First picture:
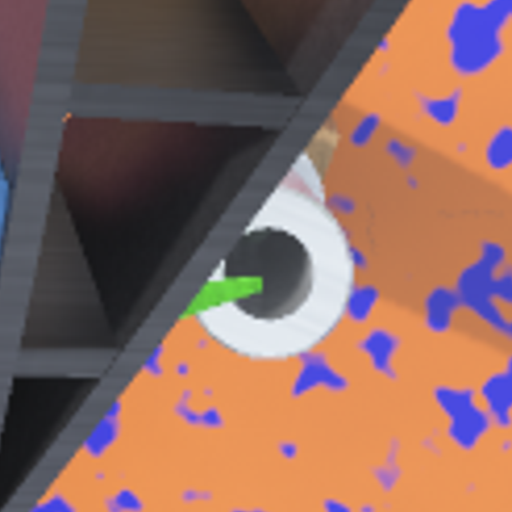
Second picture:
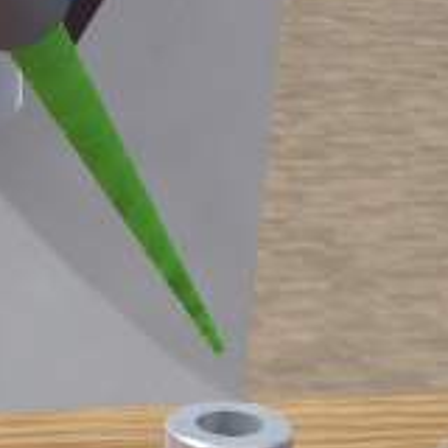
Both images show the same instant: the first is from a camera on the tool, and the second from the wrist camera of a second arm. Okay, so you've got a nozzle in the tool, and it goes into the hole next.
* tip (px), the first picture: [255, 283]
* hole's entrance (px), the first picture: [268, 274]
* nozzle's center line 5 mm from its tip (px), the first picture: [221, 292]
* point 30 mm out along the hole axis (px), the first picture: [297, 350]
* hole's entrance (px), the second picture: [230, 423]
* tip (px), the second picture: [219, 350]
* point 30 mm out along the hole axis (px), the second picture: [246, 159]
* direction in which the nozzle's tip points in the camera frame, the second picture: [0.39, 0.67, 0.63]
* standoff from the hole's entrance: 8.7 mm
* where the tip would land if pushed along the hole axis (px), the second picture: [215, 424]
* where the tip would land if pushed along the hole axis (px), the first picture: [250, 266]
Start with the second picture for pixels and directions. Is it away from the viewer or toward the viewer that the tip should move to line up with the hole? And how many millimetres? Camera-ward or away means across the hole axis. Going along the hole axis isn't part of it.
away, 0.5 mm
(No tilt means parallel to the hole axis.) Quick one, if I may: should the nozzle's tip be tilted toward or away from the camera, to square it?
Toward
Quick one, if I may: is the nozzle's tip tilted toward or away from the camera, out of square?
Away
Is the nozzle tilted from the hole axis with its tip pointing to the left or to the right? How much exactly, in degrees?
right, 26 deg
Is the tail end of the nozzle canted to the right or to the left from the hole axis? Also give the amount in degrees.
left, 26 deg
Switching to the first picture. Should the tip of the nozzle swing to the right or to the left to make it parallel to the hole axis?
left
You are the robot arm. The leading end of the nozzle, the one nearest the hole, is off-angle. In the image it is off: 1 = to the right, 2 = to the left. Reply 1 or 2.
1
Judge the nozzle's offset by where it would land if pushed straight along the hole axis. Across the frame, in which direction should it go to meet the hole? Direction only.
right
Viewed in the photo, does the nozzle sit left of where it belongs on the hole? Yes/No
Yes
